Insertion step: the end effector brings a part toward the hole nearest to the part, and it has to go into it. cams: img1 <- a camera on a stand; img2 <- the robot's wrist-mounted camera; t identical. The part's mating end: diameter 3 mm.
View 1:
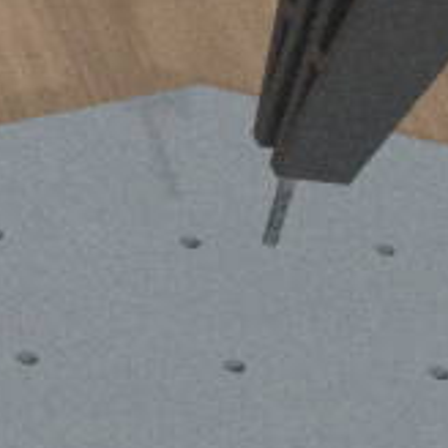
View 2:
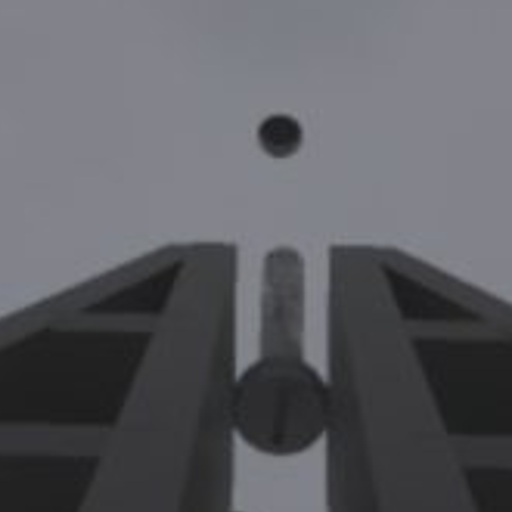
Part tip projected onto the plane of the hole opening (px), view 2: (285, 139)
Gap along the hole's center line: 29.3 mm
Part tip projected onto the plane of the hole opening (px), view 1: (233, 367)
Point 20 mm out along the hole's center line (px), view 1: (258, 281)
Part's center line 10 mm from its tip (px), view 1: (282, 198)
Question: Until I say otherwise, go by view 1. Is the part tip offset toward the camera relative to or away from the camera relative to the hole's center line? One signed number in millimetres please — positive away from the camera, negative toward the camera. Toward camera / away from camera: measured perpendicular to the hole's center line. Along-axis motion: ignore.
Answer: -0.6
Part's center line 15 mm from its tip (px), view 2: (281, 354)
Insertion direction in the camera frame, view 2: [0.05, -0.24, 0.97]
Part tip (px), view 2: (283, 264)
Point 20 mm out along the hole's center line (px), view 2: (278, 214)
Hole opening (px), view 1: (234, 365)
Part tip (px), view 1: (269, 242)
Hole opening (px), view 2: (279, 136)
